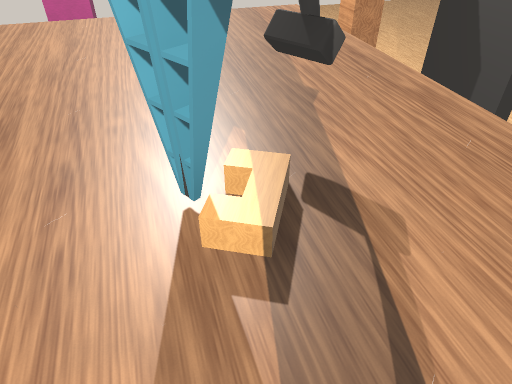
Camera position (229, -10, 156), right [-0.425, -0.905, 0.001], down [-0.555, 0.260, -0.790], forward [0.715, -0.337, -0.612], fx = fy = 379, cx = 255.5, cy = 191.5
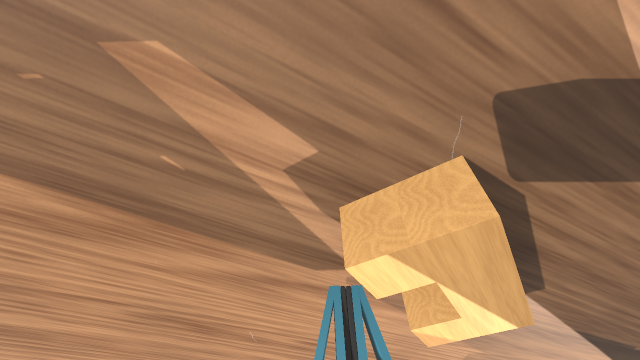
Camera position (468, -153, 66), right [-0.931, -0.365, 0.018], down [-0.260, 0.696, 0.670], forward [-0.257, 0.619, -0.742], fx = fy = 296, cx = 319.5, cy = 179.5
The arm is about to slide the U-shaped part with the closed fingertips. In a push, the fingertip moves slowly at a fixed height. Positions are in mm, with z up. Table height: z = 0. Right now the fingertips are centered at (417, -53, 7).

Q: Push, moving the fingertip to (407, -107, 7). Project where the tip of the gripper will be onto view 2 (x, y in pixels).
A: (452, 208)

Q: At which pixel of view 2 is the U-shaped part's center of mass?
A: (449, 266)

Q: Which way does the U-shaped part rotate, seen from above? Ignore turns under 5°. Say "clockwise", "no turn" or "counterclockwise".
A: clockwise
